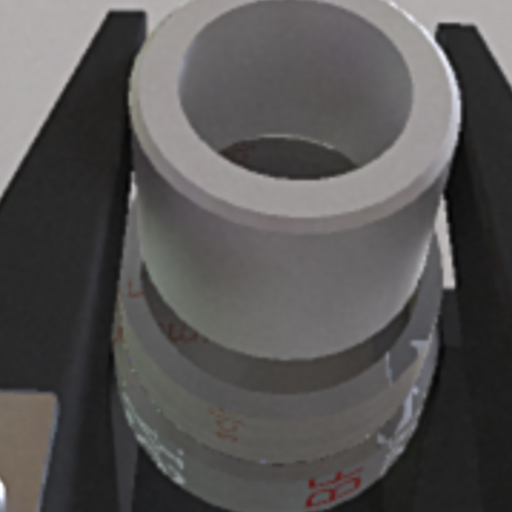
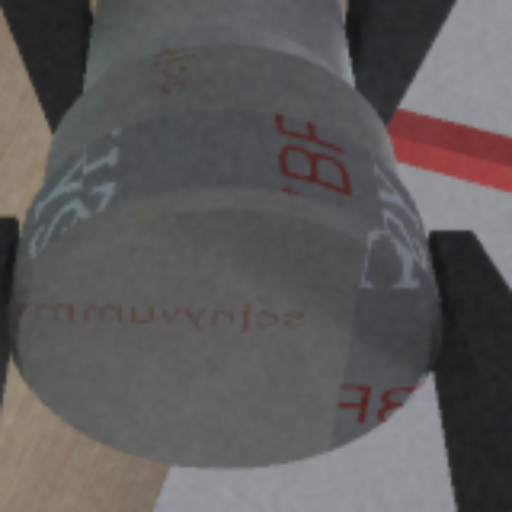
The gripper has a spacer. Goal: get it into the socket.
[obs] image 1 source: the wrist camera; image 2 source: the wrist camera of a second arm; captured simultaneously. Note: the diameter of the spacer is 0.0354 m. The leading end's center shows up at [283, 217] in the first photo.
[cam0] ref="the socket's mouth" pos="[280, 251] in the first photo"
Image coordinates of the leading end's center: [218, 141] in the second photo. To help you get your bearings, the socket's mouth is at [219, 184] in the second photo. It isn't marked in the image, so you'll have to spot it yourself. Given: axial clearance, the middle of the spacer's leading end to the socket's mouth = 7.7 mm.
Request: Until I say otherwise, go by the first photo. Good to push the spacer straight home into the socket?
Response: Yes. It's lined up and straight, so slide it straight in.
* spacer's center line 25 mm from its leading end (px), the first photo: [295, 82]
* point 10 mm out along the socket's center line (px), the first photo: [284, 206]
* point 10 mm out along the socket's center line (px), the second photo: [218, 129]
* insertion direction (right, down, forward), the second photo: [-0.03, 0.64, -0.77]
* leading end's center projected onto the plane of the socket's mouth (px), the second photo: [219, 184]
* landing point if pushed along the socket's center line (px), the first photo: [280, 251]
